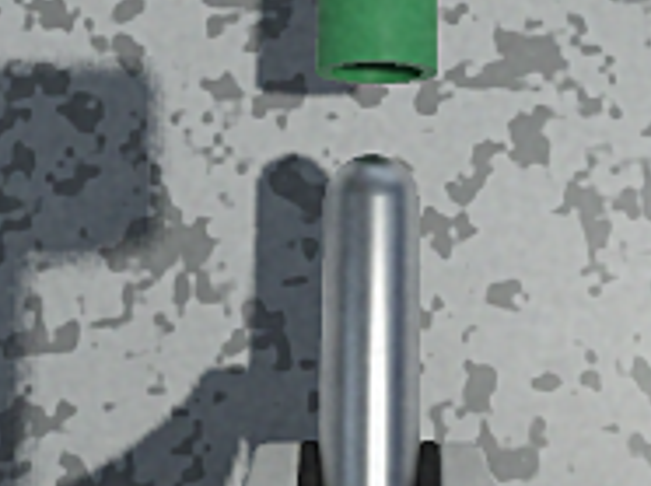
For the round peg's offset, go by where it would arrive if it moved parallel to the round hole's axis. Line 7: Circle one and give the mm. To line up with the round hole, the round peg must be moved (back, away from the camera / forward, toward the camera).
Back, away from the camera, 3.7 mm

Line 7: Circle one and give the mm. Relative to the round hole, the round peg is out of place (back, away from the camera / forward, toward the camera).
Forward, toward the camera, 3.7 mm

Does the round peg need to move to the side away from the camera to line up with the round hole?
Yes
